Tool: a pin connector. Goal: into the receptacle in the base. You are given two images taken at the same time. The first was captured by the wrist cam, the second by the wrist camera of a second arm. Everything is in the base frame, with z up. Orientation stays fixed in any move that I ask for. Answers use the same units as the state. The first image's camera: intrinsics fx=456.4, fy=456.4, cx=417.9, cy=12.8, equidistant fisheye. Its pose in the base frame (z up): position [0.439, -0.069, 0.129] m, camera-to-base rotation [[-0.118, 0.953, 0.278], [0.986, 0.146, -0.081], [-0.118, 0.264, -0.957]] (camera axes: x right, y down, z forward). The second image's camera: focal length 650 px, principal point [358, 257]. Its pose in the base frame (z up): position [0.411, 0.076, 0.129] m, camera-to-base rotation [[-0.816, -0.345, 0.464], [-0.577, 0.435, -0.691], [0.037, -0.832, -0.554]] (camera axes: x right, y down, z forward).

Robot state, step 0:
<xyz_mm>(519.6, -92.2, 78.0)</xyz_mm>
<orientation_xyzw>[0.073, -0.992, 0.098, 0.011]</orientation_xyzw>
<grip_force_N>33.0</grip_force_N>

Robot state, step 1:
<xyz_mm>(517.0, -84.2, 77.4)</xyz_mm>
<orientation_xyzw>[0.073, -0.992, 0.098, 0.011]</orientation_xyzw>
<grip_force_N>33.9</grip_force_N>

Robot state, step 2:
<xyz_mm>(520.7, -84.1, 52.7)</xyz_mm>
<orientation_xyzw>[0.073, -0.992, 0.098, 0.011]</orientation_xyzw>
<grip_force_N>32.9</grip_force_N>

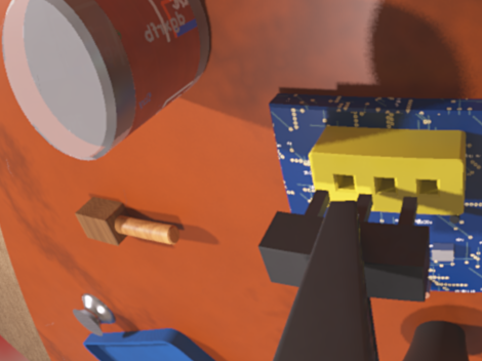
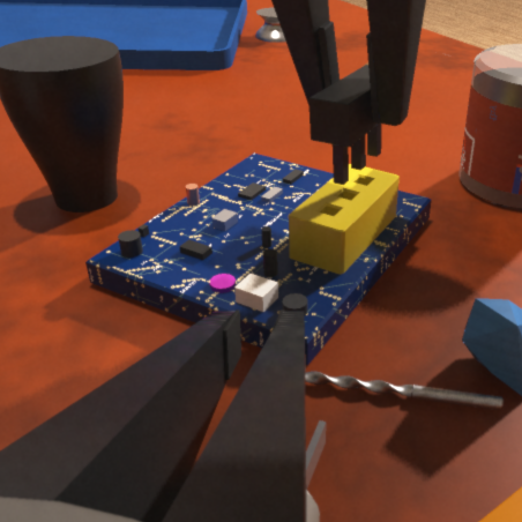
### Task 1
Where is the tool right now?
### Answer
(520.7, -84.1, 52.7)

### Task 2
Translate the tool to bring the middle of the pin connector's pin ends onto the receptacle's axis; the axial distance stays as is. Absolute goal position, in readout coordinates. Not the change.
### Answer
(522.2, -80.2, 52.7)

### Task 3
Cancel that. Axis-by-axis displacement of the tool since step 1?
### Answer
(3.7, 0.1, -24.7)
